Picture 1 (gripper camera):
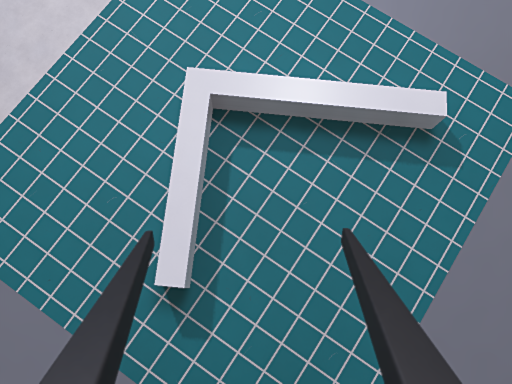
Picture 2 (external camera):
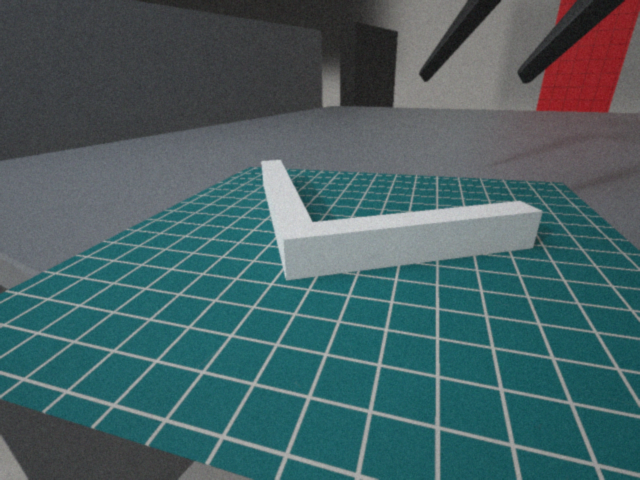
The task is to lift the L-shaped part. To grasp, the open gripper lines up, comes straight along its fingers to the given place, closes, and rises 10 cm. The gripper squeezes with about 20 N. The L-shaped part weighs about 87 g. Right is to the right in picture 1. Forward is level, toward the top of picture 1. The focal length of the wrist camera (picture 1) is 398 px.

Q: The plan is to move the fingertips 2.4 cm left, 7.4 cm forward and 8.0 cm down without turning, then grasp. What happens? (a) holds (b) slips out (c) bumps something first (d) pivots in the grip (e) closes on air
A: a

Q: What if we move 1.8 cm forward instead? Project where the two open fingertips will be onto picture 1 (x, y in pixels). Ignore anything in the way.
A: [156, 194] and [339, 192]

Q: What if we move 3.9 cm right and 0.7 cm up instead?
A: [248, 235] and [443, 232]
